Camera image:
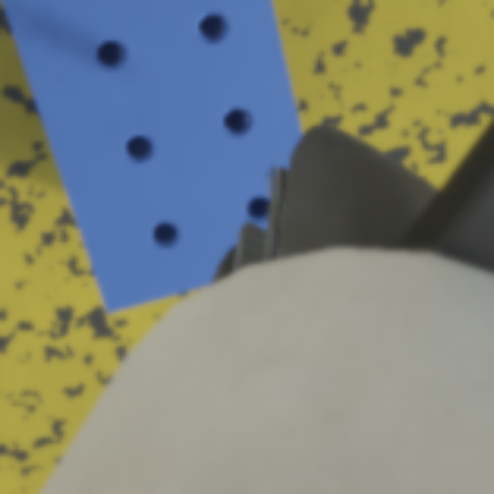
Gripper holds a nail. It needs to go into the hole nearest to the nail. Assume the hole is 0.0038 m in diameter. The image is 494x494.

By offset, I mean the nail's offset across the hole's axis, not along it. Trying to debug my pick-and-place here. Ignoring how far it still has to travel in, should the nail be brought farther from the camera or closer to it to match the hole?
Closer

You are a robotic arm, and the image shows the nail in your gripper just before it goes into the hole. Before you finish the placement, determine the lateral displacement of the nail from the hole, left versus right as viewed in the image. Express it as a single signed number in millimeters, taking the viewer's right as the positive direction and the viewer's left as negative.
+3 mm
